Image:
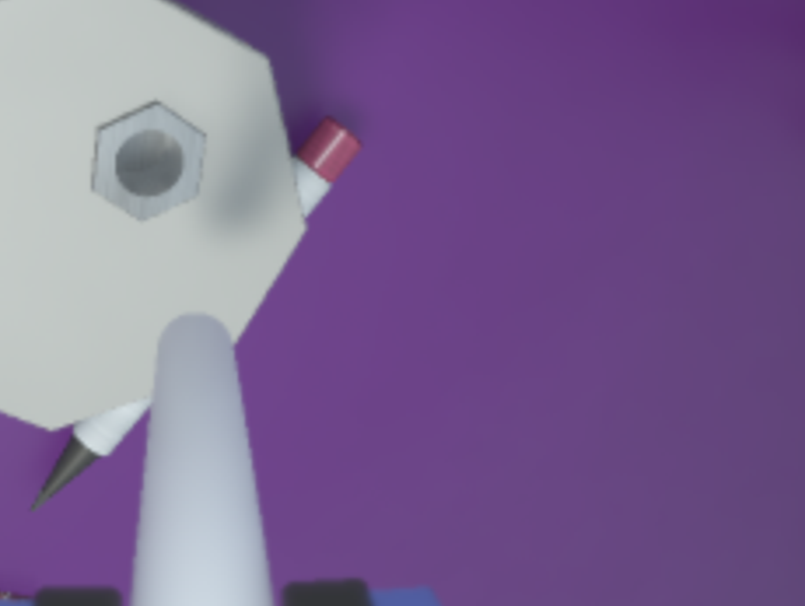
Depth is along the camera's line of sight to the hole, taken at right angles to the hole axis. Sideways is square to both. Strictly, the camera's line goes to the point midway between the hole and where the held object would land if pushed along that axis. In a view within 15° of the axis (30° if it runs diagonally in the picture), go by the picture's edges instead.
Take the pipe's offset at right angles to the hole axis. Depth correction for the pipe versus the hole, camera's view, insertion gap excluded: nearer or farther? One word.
nearer

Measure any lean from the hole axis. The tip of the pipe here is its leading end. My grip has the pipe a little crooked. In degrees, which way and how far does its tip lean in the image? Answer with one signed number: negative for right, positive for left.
-6°

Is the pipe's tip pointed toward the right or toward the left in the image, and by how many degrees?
Toward the right, 6°

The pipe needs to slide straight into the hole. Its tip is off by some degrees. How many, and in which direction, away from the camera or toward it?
17 degrees, away from the camera.

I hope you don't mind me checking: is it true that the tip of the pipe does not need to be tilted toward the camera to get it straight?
No

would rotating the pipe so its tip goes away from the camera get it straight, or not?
no
